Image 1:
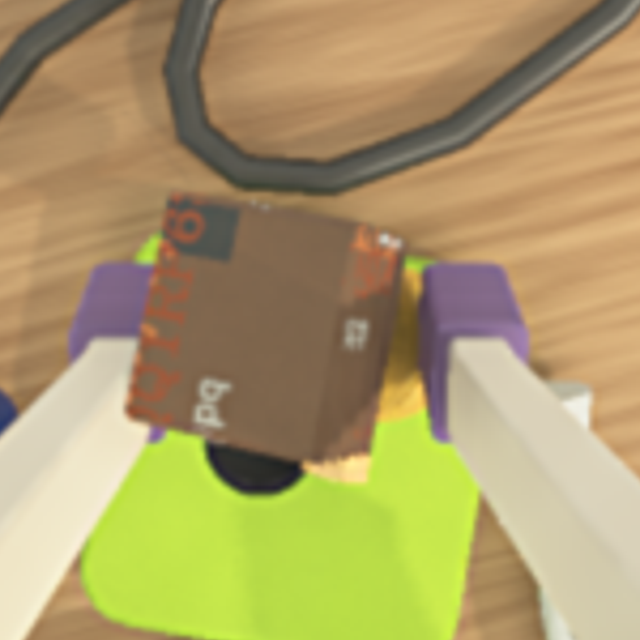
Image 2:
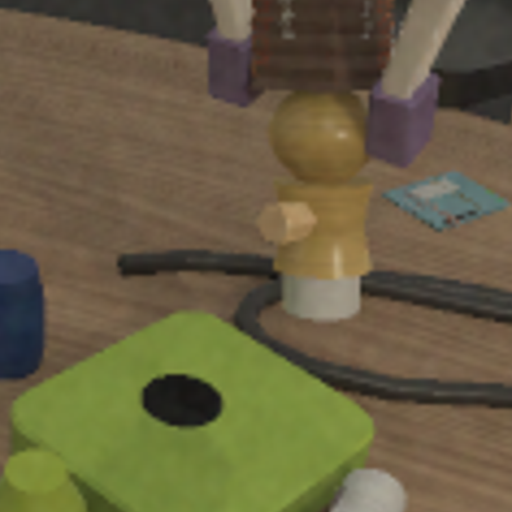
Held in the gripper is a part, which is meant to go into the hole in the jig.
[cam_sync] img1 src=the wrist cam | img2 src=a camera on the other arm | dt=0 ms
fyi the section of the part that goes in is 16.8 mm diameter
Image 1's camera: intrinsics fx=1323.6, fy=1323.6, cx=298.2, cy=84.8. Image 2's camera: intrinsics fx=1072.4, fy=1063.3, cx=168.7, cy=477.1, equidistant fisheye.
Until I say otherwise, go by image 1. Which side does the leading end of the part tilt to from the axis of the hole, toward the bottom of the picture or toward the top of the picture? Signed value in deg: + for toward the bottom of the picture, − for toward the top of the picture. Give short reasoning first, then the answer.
Leading end at (395, 343)
50 mm back along its center line: (298, 329)
If it were straight, that would be at (429, 430)
The difference has a component of 94.2 px toward the top of the picture
At about 9.11 px/mm, that's 94.2 / 9.11 = 10.3 mm
Its tail end leans asin(10.3 / 50) = 12° that way, so its leading end points toward the bottom of the picture
Answer: 12
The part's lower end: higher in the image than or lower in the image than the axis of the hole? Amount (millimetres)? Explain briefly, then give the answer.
Leading end at (395, 343), hole at (260, 439)
Gap along the axis ≈ 24.6 mm
Pushed straight in, it lands at (384, 315)
Its miss has a component of 124.8 px toward the top of the picture
Scale that way ≈ 6.07 px/mm
Offset = 124.8 / 6.07 = 20.6 mm
Answer: higher, 20.6 mm
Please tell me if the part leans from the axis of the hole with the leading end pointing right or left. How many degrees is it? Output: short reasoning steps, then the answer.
Leading end at (395, 343)
50 mm back along its center line: (298, 329)
If it were straight, that would be at (429, 430)
The difference has a component of 129.8 px left
At about 9.1 px/mm, that's 129.8 / 9.1 = 14.3 mm
Its tail end leans asin(14.3 / 50) = 17° that way, so its leading end points right
Answer: right, 17°
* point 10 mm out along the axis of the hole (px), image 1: (258, 456)
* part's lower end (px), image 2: (321, 310)
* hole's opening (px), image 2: (181, 400)
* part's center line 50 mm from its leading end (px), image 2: (323, 85)
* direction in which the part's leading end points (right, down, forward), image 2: [0.03, 0.91, 0.42]
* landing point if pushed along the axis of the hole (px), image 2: (302, 394)
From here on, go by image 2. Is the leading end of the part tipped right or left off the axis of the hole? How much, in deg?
right, 10°
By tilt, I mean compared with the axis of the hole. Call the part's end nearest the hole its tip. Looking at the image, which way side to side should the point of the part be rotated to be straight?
Left
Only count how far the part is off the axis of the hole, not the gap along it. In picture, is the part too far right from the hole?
Yes
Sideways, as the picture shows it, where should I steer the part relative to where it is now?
Further left
